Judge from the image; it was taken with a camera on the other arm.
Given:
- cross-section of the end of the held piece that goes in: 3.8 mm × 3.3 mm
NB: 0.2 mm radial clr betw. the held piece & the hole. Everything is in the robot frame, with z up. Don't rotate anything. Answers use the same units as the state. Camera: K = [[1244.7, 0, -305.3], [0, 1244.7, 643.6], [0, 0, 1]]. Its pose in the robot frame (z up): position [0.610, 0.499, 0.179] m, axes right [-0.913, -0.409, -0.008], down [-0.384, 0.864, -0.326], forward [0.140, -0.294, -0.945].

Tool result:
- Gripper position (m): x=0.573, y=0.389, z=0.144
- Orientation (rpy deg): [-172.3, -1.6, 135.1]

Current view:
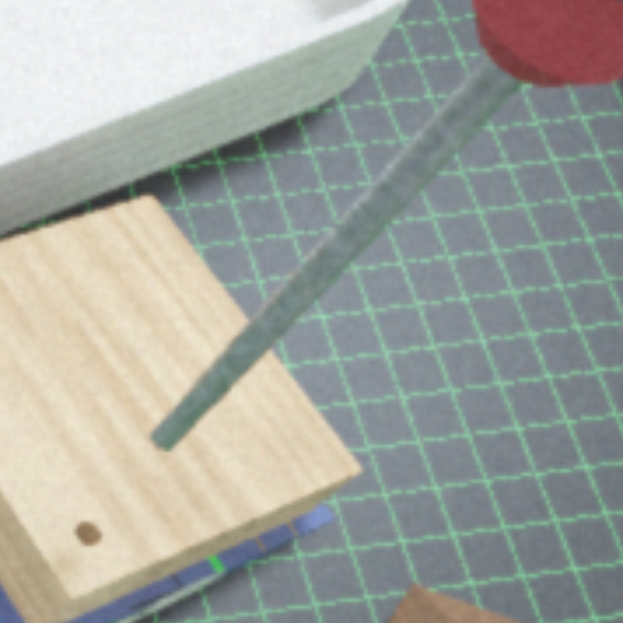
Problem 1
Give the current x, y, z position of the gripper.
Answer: x=0.573, y=0.389, z=0.144
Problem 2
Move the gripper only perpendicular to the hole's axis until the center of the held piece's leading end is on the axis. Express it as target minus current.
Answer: x=0.000, y=0.004, z=0.001
